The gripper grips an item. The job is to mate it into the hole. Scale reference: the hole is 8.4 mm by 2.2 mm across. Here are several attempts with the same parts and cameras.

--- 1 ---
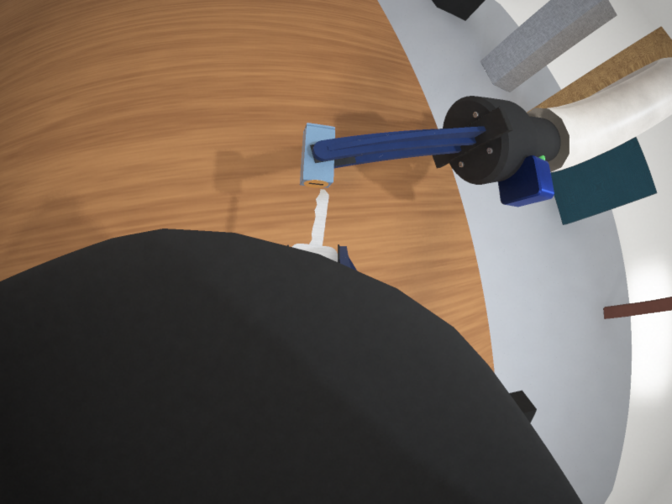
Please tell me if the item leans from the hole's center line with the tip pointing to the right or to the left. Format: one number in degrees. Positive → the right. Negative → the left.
6
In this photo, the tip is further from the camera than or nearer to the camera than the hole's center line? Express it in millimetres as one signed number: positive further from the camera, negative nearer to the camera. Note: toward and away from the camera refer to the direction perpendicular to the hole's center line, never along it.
3.5
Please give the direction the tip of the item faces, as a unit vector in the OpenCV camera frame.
[0.11, -0.98, 0.14]

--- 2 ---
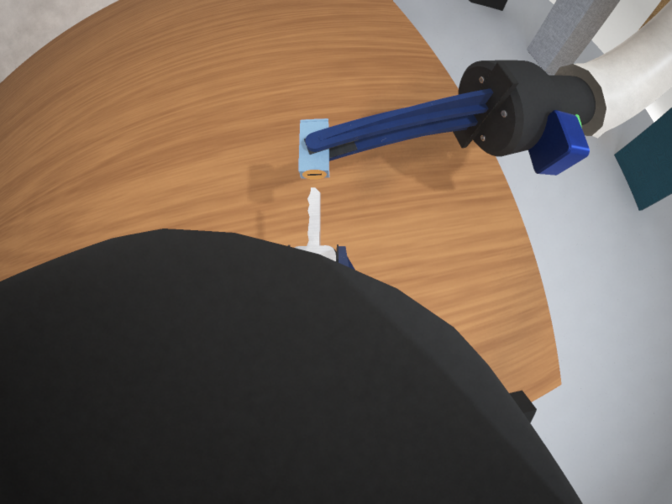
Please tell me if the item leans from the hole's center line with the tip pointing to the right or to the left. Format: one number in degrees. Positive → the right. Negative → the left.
1
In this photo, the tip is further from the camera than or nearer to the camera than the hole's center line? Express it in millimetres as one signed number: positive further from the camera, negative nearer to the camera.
-1.6
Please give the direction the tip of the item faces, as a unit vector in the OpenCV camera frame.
[-0.01, -1.00, 0.04]

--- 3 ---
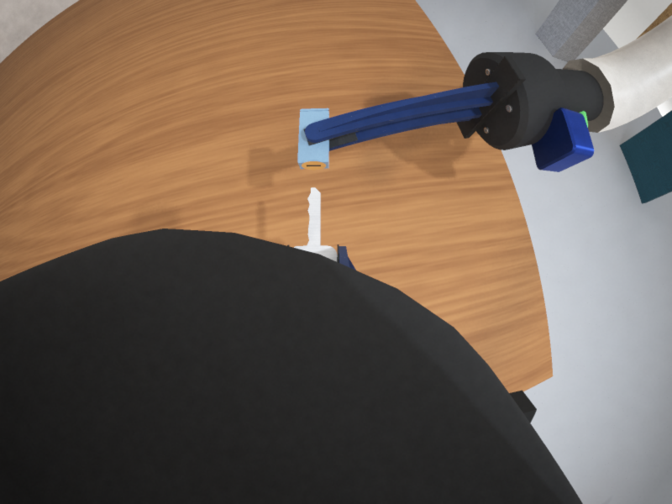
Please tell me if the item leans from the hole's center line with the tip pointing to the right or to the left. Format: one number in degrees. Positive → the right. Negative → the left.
0
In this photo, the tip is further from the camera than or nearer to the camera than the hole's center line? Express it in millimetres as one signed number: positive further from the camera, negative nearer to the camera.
0.0
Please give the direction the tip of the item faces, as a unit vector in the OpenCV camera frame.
[-0.01, -1.00, 0.04]

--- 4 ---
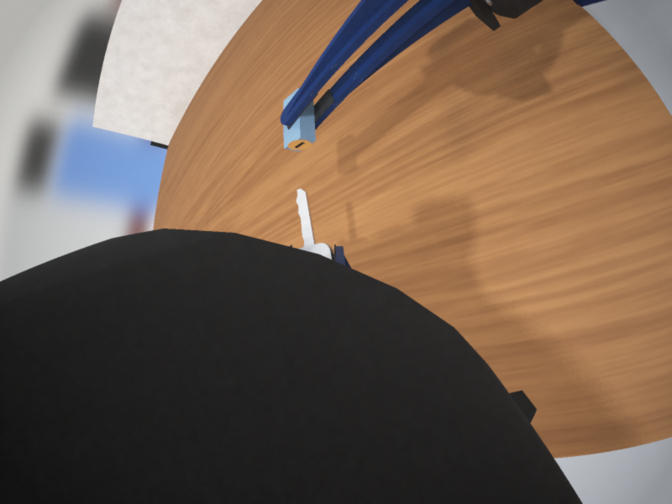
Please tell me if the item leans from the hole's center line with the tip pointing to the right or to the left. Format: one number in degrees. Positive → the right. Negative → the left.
-6
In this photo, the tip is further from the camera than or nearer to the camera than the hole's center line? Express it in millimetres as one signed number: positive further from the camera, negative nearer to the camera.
0.6
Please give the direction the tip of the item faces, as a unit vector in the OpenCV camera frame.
[-0.18, -0.98, 0.05]

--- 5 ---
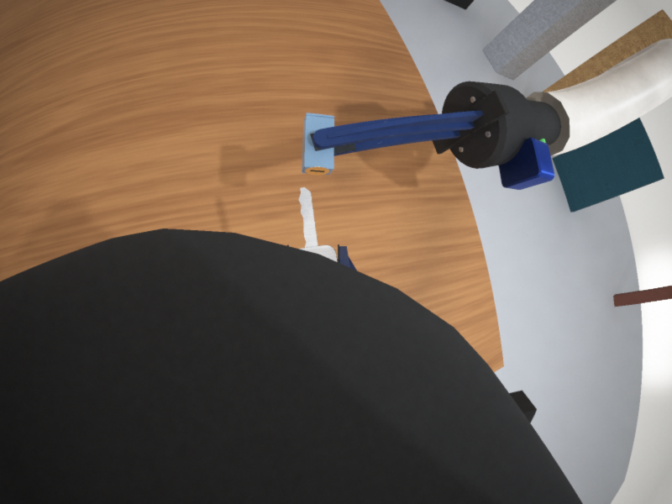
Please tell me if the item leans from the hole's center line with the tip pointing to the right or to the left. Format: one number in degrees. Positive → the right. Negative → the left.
-8
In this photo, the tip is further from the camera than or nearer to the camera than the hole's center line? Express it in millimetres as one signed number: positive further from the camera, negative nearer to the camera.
-7.6
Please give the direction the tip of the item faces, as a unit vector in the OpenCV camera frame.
[-0.13, -0.99, -0.10]
